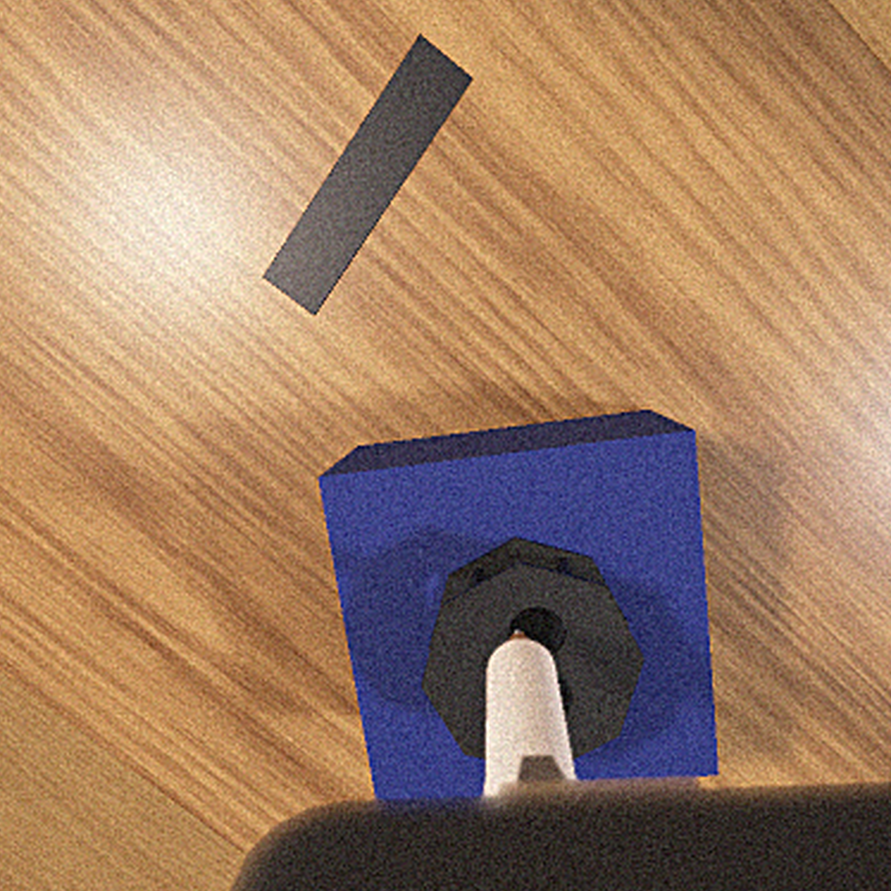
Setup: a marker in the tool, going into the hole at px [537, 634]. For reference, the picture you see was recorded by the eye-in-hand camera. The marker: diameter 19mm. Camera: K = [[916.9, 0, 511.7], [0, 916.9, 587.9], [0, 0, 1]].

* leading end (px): x=518, y=632
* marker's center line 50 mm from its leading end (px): x=522, y=690
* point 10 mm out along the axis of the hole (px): x=538, y=643
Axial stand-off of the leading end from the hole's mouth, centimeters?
Hard to tell at this size: roughly 1.00 to 4.20 cm. A closer look would settle it.
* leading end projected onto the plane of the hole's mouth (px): x=516, y=610
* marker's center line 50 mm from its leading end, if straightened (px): x=522, y=690
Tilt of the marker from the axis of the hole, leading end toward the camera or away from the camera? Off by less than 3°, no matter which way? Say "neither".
neither
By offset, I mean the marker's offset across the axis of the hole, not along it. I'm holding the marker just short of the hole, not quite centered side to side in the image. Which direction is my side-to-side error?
Leftward.
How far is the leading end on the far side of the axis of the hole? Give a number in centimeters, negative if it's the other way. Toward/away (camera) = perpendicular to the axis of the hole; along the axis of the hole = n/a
-0.93
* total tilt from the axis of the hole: 0°
